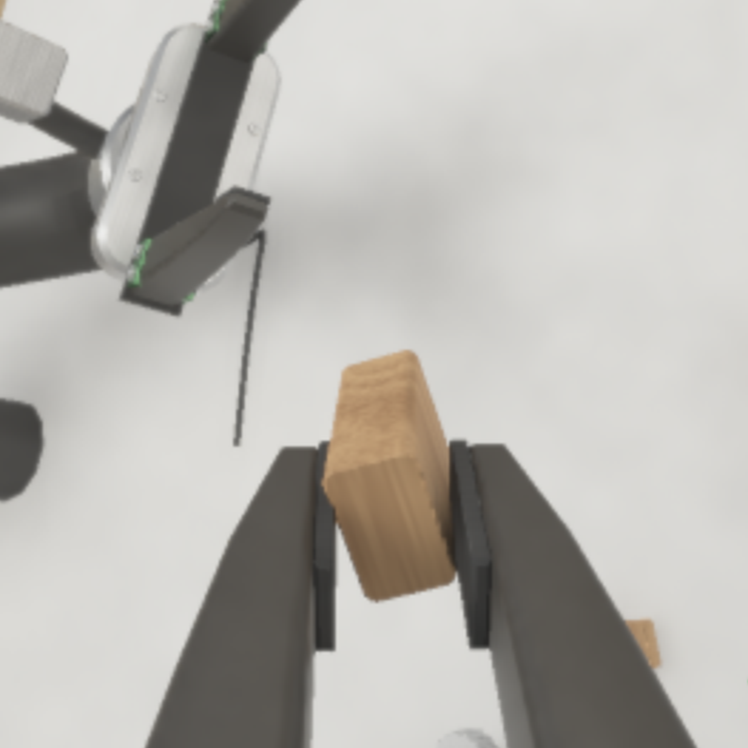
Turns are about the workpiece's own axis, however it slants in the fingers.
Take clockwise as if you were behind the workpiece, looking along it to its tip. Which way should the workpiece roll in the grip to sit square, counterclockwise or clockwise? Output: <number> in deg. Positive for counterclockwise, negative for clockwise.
-18
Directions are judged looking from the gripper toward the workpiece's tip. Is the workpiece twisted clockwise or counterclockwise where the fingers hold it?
counterclockwise
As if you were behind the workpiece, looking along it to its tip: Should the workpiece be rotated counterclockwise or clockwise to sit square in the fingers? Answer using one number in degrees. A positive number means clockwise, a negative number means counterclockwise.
18
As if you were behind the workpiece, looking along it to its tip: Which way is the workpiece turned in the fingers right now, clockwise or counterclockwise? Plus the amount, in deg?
counterclockwise, 18 deg
